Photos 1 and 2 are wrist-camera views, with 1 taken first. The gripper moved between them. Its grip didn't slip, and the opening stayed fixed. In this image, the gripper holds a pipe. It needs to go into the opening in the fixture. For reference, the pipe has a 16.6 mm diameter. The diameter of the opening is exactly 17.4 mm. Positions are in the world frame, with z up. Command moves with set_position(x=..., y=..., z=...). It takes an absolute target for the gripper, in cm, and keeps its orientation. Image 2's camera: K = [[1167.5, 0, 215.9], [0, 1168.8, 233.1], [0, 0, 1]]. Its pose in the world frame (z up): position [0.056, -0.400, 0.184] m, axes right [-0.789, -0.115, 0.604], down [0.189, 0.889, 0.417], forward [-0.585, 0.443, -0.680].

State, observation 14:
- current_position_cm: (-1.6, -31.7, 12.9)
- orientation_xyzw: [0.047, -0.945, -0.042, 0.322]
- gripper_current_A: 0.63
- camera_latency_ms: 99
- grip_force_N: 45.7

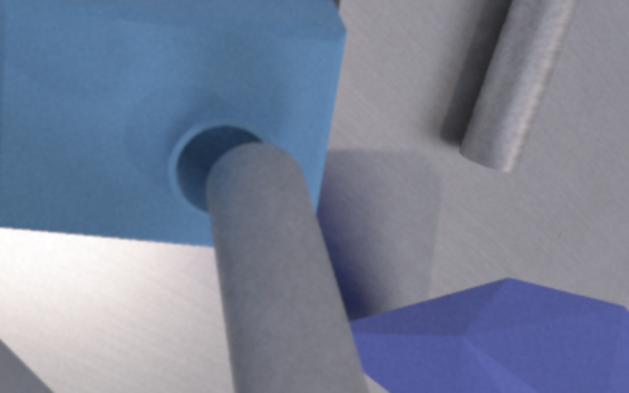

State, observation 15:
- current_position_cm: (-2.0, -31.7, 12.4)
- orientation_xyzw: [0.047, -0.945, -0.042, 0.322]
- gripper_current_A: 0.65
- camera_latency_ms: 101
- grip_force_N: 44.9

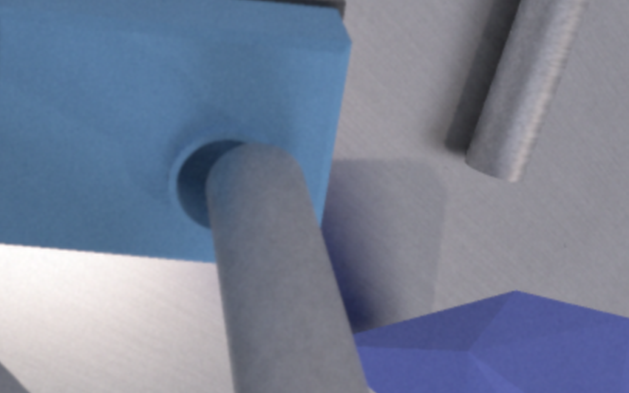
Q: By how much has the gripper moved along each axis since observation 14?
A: (-0.4, 0.0, -0.5)
